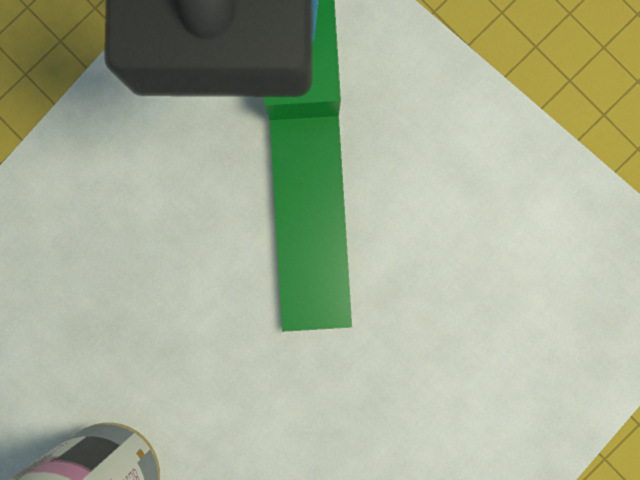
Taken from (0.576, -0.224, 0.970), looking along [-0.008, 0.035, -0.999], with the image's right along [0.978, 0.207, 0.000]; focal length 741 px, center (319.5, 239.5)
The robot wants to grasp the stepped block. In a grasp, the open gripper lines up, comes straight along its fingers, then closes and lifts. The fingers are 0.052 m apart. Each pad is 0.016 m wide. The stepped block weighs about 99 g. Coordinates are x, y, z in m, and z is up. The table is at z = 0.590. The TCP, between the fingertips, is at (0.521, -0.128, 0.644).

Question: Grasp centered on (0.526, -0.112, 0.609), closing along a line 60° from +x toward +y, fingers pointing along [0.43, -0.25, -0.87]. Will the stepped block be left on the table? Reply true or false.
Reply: true
